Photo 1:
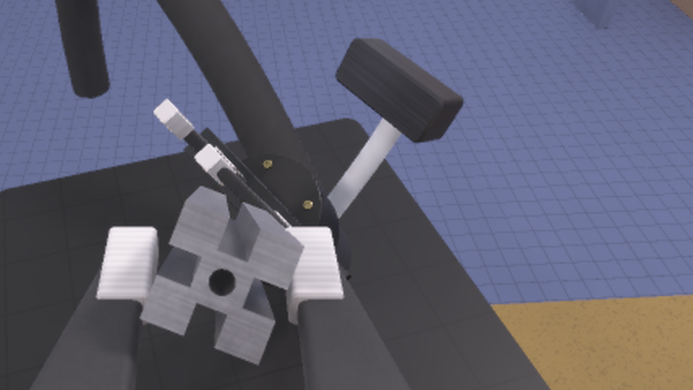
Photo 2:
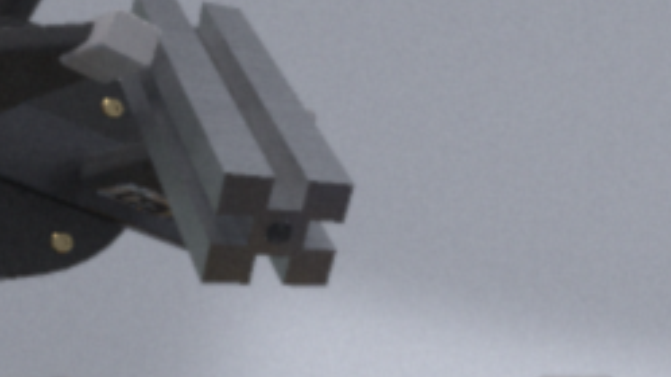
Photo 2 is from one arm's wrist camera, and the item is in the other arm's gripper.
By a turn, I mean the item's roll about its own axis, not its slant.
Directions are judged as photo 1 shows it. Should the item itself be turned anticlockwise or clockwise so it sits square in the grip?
Anticlockwise
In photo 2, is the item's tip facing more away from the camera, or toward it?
Toward
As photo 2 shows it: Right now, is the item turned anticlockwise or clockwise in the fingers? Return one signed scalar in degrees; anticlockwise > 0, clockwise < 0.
21
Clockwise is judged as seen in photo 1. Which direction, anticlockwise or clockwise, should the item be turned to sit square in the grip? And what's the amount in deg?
Anticlockwise, 21°
